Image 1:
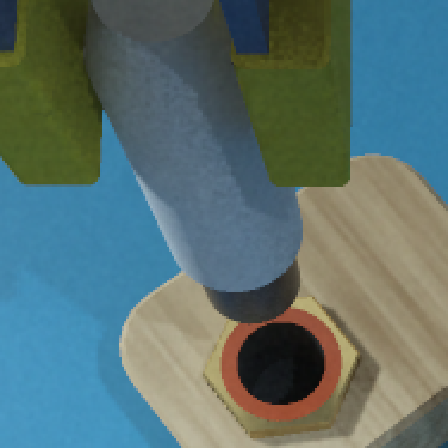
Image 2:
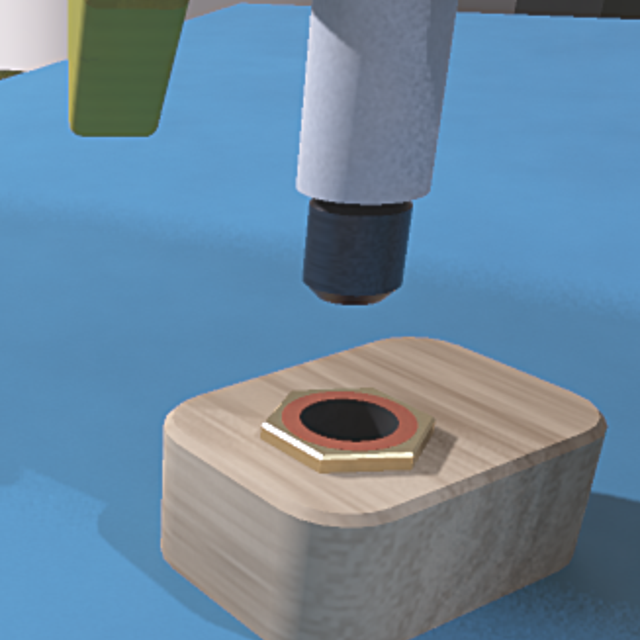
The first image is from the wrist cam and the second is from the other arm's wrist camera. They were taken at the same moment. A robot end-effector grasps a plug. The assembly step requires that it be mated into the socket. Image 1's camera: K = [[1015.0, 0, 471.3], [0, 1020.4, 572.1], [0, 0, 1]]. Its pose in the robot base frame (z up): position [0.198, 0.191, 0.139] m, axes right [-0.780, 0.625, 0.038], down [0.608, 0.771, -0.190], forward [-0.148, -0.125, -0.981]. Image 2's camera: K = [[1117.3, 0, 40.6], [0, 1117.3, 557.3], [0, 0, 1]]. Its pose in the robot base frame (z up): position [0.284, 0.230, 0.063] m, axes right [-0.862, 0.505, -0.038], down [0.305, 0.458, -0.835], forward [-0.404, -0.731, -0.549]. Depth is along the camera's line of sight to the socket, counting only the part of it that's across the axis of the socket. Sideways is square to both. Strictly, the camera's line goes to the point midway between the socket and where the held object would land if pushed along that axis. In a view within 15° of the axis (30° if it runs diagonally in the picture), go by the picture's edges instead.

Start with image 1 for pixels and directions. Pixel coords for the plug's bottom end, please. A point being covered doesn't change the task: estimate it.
(255, 286)
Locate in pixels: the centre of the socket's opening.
(281, 363)
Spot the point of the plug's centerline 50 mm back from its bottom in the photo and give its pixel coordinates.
(160, 8)
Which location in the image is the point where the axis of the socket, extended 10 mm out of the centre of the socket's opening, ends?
(271, 335)
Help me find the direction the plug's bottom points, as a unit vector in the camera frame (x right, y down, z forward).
[-0.04, 0.22, 0.97]
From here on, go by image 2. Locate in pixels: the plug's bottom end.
(350, 294)
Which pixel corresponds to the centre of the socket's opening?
(348, 419)
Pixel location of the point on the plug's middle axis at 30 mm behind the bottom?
(378, 51)
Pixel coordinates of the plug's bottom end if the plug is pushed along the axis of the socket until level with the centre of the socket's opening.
(336, 406)
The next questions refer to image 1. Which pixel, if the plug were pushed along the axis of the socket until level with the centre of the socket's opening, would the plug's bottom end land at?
(273, 337)
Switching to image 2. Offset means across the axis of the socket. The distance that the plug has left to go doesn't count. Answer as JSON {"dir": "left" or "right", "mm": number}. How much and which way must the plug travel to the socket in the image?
{"dir": "right", "mm": 1.8}
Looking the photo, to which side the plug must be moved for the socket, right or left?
Right
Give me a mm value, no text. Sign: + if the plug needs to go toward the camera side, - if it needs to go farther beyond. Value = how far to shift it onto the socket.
4.0
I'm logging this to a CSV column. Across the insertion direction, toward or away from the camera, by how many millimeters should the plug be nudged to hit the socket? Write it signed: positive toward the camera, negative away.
4.0
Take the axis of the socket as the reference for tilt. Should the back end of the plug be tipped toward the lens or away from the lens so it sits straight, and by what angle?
Toward the lens, 2°
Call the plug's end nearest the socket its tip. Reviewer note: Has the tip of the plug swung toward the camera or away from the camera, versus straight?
The tip has swung 2° toward the camera.
